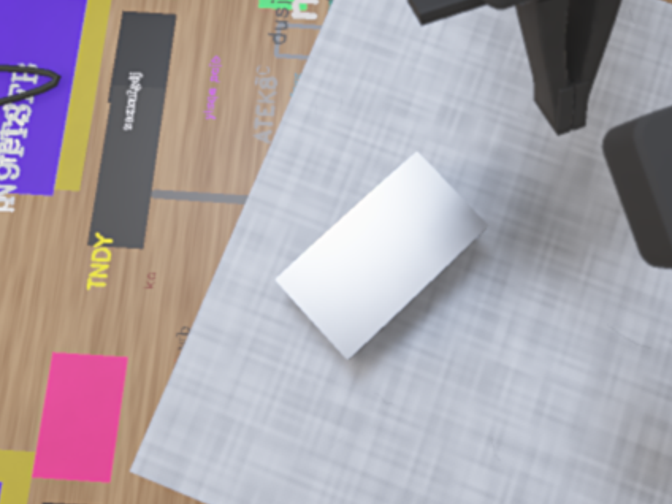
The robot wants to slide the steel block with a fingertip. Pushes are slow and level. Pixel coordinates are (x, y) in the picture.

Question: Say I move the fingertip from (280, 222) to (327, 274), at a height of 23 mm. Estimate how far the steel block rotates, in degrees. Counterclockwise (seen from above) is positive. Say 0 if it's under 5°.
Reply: 20
